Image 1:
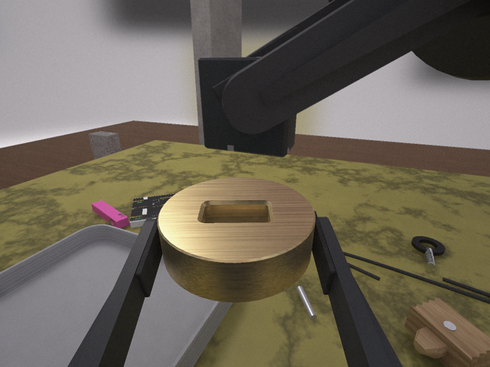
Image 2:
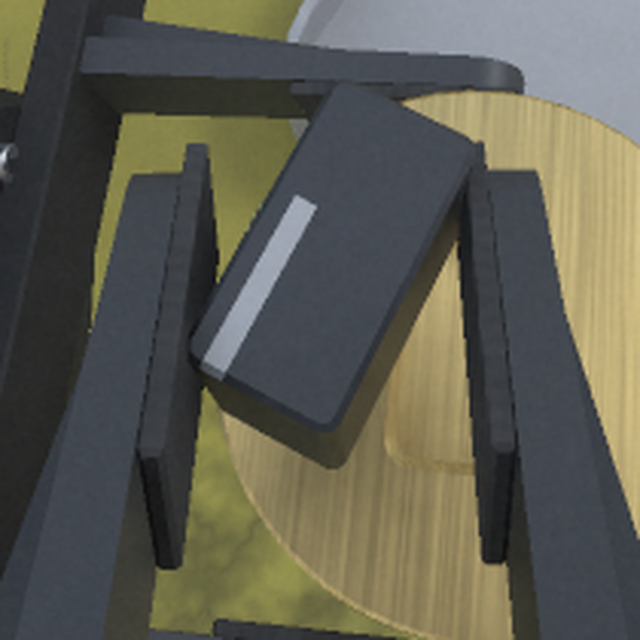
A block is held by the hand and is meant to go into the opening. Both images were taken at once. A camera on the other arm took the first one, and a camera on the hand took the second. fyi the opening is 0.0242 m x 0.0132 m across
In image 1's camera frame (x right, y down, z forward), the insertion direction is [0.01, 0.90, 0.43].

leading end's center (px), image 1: (249, 146)
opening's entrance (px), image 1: (236, 210)
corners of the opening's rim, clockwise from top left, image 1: (205, 202), (267, 201), (271, 220), (200, 221)
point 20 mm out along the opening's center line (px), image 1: (234, 159)
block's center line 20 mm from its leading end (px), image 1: (249, 68)
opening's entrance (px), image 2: (467, 338)
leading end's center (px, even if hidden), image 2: (341, 313)
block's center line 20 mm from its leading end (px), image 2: (335, 252)
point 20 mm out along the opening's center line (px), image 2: (481, 294)
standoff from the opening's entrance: 28.2 mm
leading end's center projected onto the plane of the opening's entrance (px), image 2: (347, 372)
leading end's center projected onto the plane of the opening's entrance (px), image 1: (249, 230)

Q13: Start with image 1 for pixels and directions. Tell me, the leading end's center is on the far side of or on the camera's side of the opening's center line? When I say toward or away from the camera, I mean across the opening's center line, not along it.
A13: camera's side

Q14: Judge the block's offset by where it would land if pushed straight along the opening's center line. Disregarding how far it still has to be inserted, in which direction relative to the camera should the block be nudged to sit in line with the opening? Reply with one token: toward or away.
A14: away

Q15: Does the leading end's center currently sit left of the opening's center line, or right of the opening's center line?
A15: right

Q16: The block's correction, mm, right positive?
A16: -4.6 mm

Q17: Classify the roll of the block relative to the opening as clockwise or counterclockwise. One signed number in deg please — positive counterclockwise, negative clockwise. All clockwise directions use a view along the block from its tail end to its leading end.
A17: -21

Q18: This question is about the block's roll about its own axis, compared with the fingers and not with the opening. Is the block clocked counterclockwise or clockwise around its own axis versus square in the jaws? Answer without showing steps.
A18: clockwise

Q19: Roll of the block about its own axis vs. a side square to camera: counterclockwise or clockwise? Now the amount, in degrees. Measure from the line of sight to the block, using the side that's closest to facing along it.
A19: clockwise, 20 degrees
